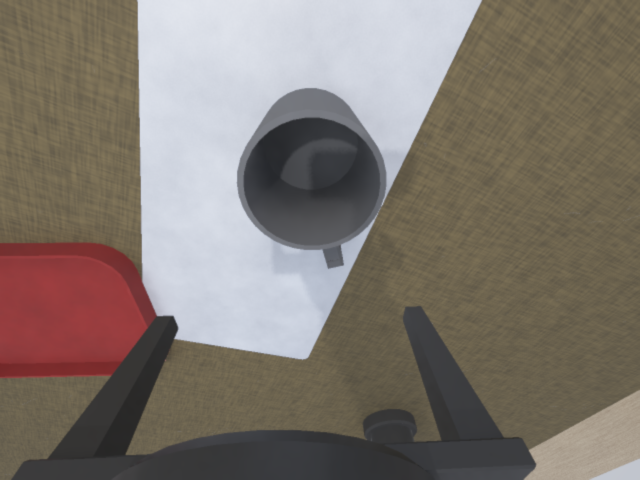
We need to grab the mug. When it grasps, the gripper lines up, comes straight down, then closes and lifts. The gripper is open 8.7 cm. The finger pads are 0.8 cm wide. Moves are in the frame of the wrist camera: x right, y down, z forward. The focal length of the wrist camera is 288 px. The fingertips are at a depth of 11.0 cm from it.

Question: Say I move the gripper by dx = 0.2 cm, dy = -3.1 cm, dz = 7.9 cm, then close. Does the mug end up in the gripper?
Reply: No.

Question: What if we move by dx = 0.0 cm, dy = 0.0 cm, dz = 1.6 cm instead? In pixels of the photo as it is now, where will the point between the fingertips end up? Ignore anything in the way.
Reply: (294, 306)

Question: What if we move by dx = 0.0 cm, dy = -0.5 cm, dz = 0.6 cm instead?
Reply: (292, 301)

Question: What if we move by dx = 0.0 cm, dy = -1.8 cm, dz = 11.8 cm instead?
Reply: (305, 255)

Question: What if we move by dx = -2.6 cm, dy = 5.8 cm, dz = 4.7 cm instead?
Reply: (252, 399)

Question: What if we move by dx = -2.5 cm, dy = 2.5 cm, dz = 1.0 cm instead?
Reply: (233, 370)

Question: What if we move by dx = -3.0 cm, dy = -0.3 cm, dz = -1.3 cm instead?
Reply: (196, 318)

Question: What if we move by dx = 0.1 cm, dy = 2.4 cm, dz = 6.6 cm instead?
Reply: (303, 326)
